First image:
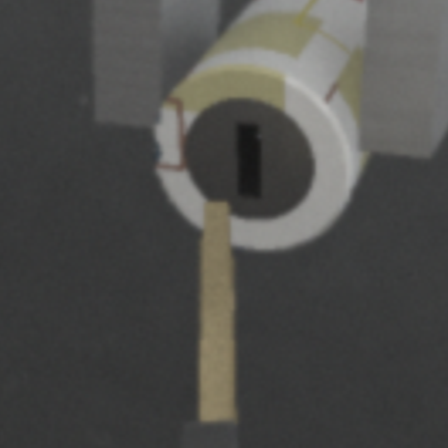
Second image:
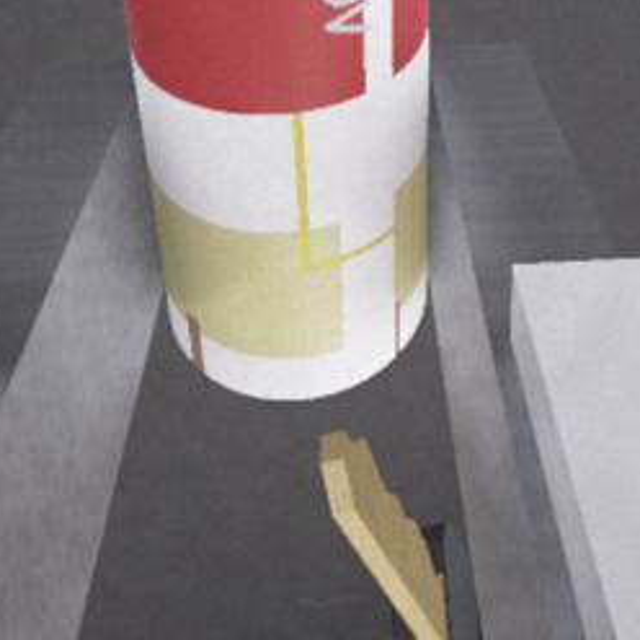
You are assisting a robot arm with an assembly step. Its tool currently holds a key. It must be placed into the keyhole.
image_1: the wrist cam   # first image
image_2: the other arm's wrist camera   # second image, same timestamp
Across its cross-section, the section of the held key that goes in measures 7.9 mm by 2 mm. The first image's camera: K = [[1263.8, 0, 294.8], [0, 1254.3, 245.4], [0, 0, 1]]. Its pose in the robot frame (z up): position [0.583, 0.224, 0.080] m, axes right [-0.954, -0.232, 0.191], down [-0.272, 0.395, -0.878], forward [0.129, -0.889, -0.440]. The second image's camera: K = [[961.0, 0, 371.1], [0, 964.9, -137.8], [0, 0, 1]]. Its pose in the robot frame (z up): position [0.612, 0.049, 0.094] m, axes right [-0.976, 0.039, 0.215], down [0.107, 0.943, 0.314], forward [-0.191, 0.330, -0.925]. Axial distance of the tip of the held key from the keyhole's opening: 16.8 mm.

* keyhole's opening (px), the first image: x=248, y=160
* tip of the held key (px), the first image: x=218, y=220
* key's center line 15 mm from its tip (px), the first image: x=218, y=326
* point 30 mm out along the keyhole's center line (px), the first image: x=144, y=315
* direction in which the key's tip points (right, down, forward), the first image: [-0.05, -0.58, 0.81]
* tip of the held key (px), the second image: x=332, y=447
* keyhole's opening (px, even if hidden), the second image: x=298, y=288
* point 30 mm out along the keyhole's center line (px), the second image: x=314, y=516
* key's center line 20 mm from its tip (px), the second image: x=399, y=551
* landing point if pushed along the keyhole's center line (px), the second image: x=324, y=309
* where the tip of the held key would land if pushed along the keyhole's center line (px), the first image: x=269, y=143
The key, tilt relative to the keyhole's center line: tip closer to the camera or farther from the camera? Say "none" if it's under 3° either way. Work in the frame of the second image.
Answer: closer
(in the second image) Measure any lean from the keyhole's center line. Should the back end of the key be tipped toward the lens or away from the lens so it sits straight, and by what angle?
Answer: Toward the lens, 5°
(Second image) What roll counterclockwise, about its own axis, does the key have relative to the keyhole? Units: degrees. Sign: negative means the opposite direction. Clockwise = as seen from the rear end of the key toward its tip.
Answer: 2
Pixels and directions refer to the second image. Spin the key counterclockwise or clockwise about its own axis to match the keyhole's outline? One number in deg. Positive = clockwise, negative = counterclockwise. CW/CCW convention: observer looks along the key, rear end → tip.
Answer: 2
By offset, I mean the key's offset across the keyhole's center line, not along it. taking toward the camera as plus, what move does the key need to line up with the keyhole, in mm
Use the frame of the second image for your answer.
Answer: -2.3 mm
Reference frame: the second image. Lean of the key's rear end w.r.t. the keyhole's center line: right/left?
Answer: right
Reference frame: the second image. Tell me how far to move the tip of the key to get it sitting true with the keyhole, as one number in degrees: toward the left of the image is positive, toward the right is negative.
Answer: -18°
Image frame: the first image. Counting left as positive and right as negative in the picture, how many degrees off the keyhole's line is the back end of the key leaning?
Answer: -17°
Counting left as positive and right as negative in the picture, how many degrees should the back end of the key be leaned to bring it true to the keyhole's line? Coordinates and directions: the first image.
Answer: 17°
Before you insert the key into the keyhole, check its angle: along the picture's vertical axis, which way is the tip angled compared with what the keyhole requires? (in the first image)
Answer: Up
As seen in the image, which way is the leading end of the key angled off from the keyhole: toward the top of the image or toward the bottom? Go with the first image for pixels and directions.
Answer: top
